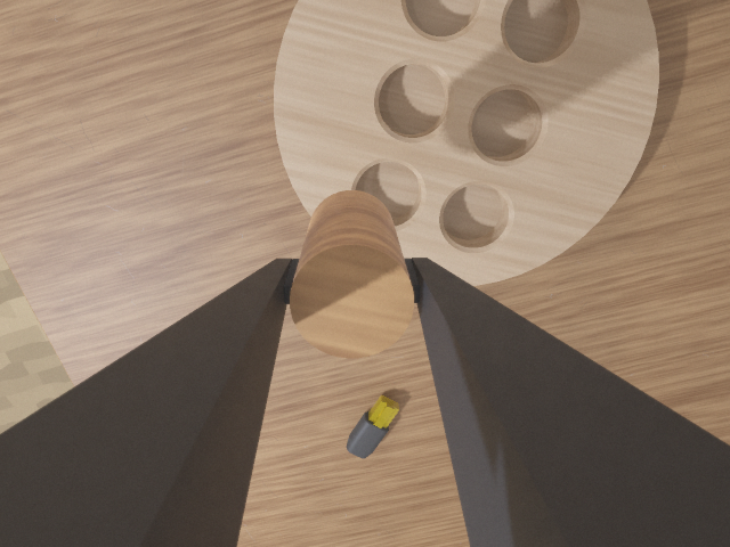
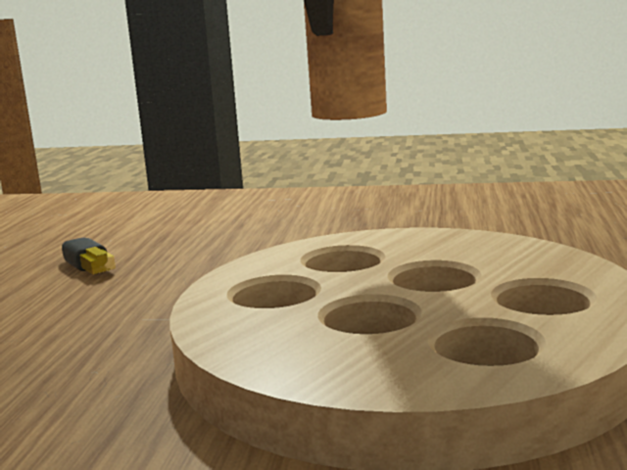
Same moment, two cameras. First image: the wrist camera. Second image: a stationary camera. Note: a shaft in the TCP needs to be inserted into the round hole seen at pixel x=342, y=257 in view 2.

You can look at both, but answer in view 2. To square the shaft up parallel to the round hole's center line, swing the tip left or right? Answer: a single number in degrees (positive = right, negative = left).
0

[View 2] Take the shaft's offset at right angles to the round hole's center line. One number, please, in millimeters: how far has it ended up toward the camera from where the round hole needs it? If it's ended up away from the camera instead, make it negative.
-15.0 mm

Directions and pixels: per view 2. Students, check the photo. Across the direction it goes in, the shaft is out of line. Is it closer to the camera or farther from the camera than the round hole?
Farther

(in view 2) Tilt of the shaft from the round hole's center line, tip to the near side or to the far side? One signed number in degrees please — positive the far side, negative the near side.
1

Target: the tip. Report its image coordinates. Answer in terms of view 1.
(351, 232)

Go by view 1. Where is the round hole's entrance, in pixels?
(388, 196)

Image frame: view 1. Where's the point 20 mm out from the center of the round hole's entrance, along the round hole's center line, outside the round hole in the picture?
(390, 206)

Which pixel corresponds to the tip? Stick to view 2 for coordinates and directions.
(349, 113)

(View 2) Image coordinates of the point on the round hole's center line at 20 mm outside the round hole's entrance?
(340, 211)

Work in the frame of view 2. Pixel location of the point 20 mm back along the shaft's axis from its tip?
(346, 63)

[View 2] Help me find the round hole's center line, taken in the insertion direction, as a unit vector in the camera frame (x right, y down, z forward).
[0.06, 0.96, 0.29]

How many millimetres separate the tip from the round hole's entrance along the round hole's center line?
57.2 mm

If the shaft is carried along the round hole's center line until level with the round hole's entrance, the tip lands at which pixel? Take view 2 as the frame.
(355, 246)

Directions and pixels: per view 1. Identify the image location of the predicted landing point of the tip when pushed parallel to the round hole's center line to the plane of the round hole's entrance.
(353, 197)

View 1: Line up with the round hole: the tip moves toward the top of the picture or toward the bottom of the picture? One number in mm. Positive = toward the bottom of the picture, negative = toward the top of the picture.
-0.6

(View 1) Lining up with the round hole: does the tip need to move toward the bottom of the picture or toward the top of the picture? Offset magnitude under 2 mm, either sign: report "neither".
neither
